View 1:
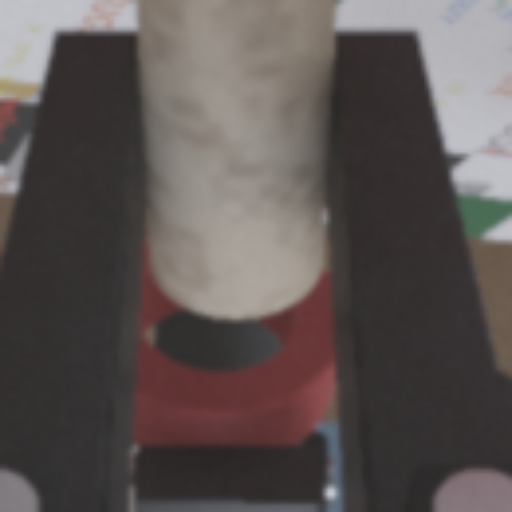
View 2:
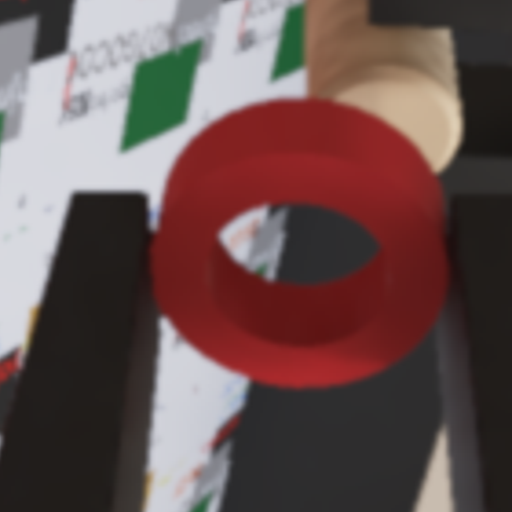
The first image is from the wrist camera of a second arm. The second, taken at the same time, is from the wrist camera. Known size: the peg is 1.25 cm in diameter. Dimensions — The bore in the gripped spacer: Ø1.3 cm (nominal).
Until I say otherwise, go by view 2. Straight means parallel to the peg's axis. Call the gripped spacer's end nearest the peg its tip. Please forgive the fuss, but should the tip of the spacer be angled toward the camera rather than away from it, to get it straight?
Yes
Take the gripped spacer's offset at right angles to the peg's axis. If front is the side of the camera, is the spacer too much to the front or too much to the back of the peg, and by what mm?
Too much to the front, 2.0 mm.
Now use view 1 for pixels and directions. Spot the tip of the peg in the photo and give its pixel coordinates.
(236, 262)
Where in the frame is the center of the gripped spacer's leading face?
(216, 308)
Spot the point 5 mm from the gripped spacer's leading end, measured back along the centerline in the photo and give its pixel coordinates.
(212, 348)
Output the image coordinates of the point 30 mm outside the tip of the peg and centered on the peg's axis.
(236, 510)
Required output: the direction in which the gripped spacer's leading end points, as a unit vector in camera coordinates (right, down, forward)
[0.07, -0.70, -0.71]
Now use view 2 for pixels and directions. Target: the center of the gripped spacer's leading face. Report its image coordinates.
(302, 216)
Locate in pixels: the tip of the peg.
(382, 137)
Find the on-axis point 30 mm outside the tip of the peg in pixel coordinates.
(398, 417)
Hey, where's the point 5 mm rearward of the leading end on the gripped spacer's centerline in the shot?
(299, 258)
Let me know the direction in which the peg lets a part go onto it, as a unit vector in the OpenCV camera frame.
[0.01, -0.72, 0.69]
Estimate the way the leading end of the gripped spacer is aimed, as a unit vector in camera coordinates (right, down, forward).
[0.05, -0.67, 0.74]
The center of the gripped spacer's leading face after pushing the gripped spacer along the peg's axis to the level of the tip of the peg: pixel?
(303, 119)
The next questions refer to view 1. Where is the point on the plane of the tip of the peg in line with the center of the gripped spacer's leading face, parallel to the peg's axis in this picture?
(214, 201)
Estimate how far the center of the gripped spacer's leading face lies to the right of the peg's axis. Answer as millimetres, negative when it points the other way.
-1.5
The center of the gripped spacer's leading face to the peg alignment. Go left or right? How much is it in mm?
right, 1.5 mm
